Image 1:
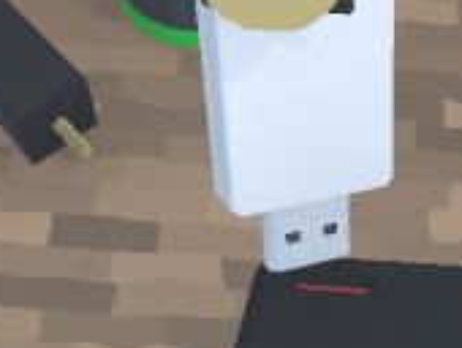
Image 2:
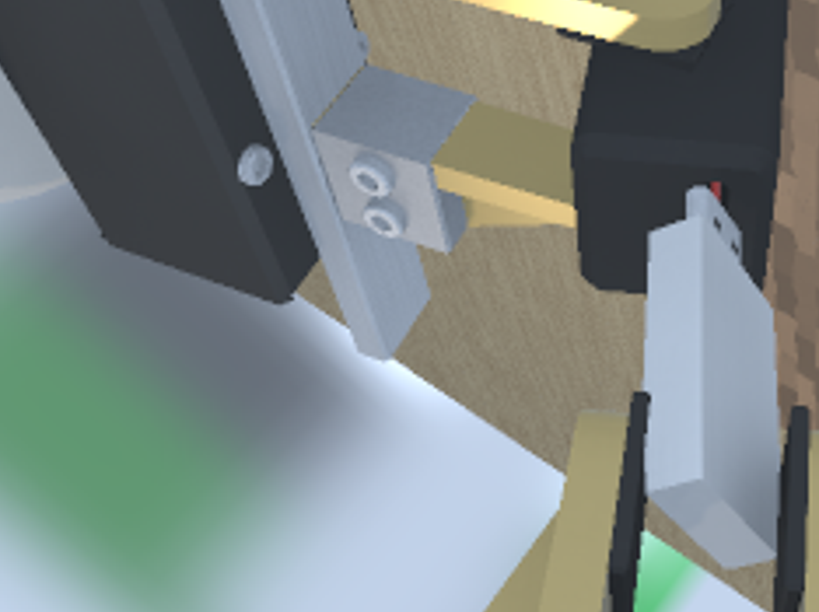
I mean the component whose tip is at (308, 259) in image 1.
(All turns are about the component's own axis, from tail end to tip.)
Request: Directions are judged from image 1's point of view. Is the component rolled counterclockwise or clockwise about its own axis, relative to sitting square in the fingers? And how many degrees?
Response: 29° counterclockwise
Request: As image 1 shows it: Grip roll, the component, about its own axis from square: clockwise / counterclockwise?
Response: Counterclockwise
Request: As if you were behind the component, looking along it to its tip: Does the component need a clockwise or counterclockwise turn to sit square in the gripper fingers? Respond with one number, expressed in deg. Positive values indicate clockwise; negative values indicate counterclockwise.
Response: 29
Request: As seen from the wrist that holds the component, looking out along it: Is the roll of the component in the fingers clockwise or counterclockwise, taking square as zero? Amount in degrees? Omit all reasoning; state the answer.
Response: 29° counterclockwise
